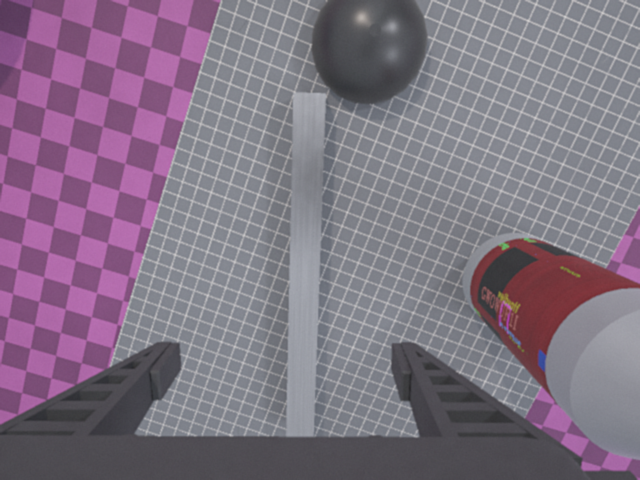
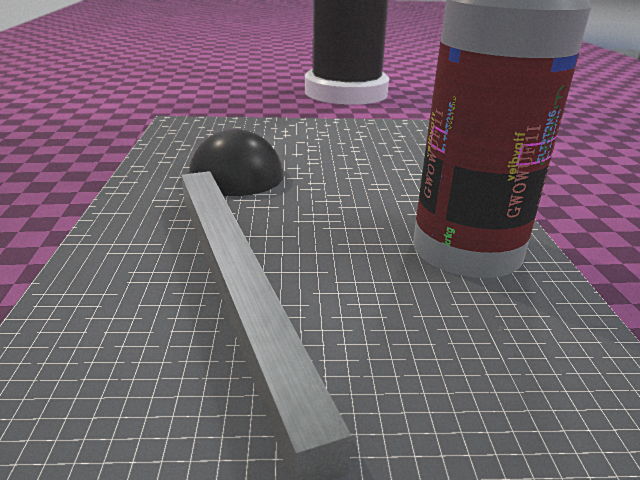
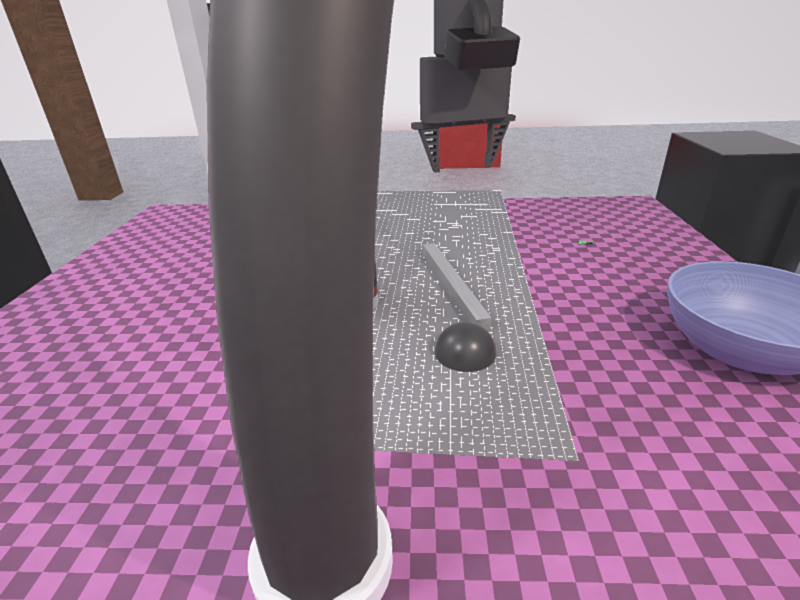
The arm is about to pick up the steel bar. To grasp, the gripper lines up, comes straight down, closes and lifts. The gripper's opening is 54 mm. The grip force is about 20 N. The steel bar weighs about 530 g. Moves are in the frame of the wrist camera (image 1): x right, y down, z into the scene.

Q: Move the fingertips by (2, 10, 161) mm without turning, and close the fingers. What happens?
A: It's held firmly, and lifts cleanly.

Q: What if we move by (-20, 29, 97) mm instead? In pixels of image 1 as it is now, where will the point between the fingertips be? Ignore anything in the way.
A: (259, 362)

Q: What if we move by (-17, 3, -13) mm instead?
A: (205, 385)

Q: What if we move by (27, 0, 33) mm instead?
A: (373, 329)

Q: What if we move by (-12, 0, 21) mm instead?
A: (253, 337)
